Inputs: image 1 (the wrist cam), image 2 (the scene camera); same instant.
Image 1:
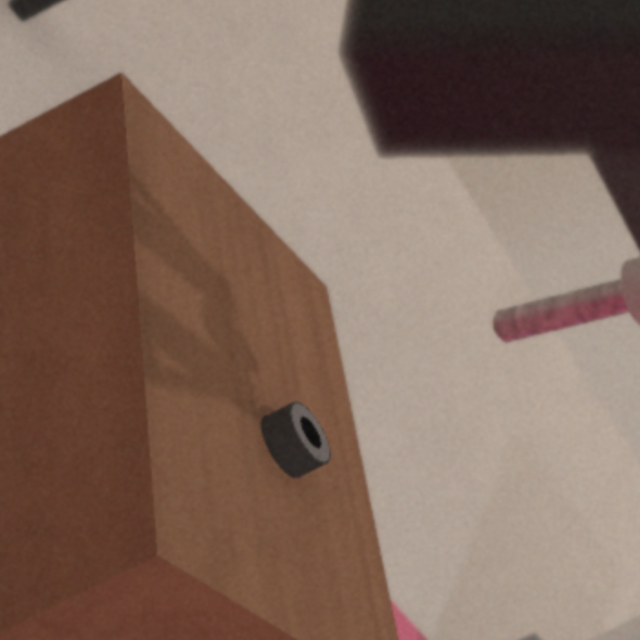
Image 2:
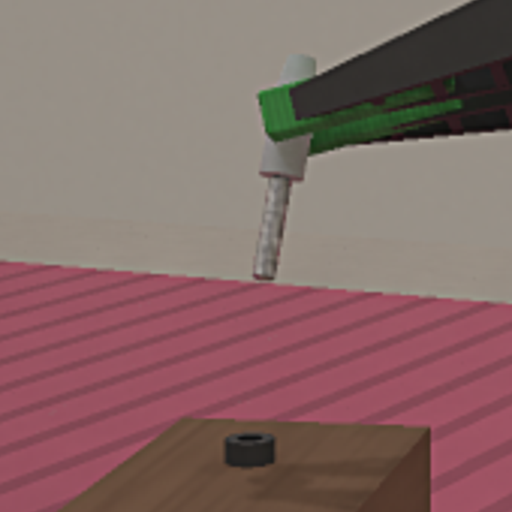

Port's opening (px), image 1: (310, 432)
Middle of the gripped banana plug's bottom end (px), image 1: (499, 327)
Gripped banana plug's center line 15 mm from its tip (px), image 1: (612, 298)
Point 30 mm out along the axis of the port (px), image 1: (529, 323)
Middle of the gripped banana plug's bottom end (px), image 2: (263, 280)
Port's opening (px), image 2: (249, 438)
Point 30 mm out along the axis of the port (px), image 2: (247, 262)
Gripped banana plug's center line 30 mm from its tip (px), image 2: (293, 109)
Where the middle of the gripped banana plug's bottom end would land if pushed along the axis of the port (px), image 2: (264, 437)
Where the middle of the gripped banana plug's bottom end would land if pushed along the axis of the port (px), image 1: (299, 426)
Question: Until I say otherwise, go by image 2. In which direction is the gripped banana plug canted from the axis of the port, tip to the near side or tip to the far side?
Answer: Near side
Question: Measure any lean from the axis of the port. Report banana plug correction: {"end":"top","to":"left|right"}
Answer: {"end":"top","to":"left"}
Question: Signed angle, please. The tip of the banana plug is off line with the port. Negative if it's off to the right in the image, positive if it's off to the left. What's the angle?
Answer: 11°
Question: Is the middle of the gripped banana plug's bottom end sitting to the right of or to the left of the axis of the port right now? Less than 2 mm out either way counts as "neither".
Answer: Right
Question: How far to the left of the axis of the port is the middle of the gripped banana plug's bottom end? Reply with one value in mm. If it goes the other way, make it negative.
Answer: -2.5
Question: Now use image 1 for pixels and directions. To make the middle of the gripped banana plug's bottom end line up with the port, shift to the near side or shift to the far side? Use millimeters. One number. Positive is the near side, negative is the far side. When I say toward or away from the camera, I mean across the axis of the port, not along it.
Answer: -2.2
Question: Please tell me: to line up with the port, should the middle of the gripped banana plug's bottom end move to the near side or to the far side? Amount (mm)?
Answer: Far side, 2.2 mm
